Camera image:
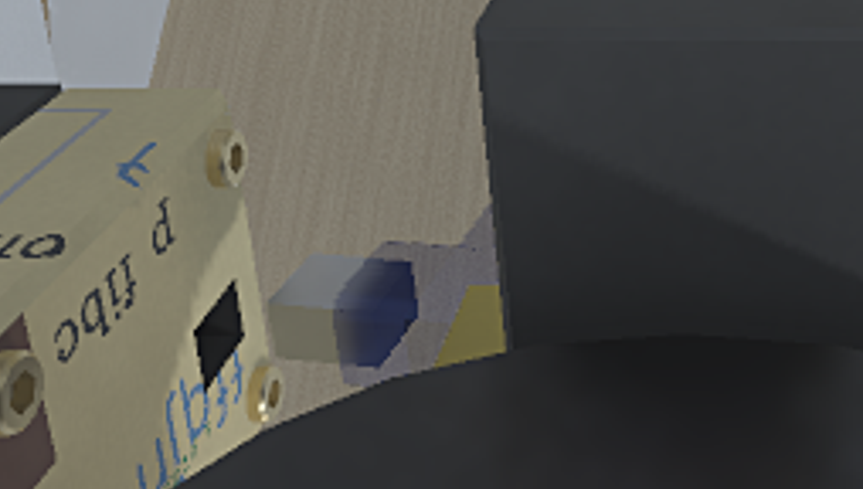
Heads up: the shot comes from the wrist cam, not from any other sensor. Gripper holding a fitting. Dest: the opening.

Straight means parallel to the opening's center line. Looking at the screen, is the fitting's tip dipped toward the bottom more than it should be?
No

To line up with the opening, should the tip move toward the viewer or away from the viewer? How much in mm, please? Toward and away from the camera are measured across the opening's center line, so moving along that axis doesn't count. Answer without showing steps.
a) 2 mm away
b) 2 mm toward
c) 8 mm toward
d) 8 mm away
d

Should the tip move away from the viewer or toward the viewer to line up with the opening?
away

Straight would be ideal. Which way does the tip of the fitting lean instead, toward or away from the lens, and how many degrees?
Away from the lens, 7°

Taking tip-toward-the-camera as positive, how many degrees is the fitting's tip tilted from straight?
-7 degrees

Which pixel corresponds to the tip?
(292, 304)

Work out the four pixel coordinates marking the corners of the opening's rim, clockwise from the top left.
(234, 277), (244, 336), (204, 394), (193, 331)

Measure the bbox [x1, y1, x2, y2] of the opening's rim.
[193, 277, 244, 394]

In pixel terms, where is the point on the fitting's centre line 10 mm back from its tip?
(386, 312)

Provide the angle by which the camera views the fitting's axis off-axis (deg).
62°

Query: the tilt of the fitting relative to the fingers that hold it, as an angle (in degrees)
82°

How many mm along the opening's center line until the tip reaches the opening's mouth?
10 mm

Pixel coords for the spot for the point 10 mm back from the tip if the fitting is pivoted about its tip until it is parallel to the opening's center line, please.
(392, 304)

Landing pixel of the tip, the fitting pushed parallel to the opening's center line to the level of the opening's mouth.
(188, 304)
